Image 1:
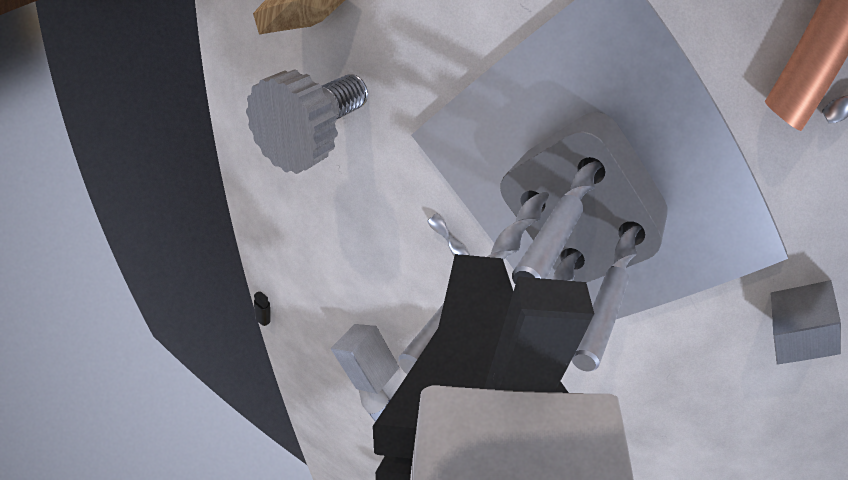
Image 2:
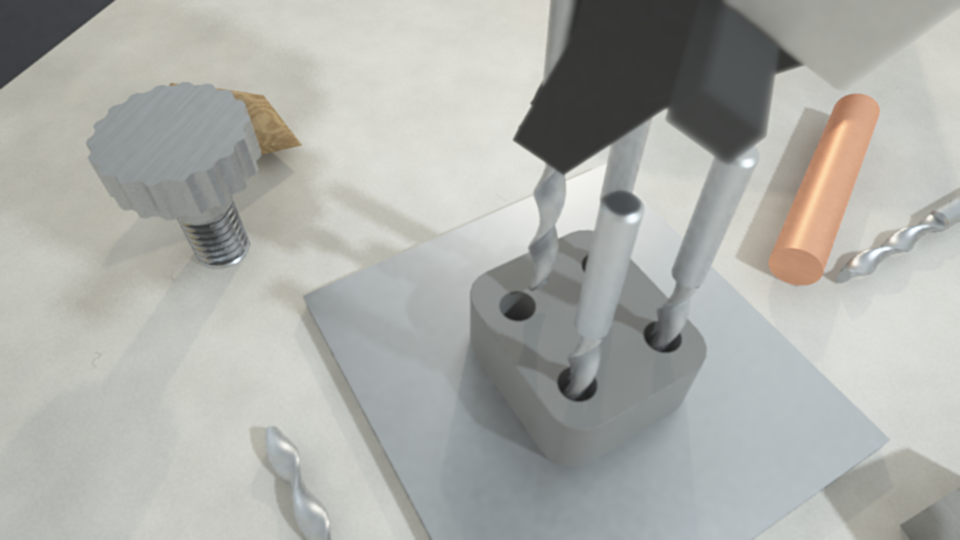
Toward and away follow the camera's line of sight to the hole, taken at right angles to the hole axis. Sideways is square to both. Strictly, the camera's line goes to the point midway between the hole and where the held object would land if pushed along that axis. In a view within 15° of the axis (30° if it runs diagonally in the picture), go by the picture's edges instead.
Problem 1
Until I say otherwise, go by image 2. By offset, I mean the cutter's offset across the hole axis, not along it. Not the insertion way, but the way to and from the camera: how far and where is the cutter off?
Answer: 5 mm too far from the camera
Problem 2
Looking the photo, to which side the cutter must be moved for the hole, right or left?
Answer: Left
